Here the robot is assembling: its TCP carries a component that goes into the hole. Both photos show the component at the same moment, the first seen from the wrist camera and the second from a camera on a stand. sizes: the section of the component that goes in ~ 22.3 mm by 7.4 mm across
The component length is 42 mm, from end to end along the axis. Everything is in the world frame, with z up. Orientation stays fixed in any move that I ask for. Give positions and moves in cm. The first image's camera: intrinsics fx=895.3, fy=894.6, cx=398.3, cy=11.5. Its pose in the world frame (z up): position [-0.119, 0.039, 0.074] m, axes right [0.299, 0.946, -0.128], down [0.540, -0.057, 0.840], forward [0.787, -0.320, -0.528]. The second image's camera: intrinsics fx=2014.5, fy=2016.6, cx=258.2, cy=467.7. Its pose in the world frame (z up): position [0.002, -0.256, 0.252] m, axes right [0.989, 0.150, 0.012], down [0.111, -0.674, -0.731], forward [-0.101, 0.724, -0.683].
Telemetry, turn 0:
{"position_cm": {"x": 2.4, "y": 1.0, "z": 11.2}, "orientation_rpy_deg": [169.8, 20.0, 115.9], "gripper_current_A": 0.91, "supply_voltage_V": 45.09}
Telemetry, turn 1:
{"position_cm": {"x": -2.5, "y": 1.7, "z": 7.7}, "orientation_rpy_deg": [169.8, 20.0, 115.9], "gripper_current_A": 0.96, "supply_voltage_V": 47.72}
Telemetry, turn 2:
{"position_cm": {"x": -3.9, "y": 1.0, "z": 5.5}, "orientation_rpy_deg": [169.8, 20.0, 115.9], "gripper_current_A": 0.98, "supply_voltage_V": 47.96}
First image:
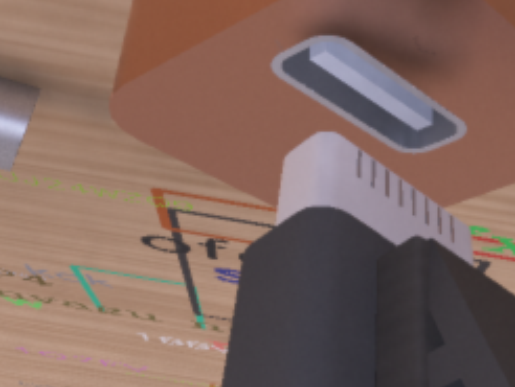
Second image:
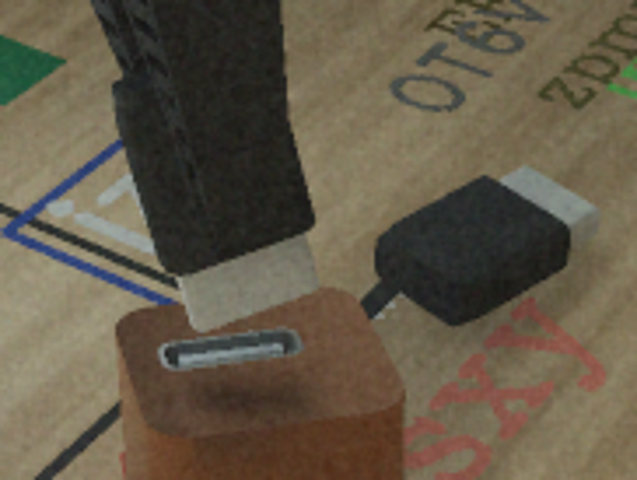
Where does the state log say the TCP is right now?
{"x": -3.9, "y": 1.0, "z": 5.5}
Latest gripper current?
0.98 A
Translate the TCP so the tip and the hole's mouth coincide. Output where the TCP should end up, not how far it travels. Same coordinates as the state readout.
{"x": -4.3, "y": 0.9, "z": 4.6}
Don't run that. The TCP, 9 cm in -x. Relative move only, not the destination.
{"x": -9.0, "y": 0.0, "z": 0.0}
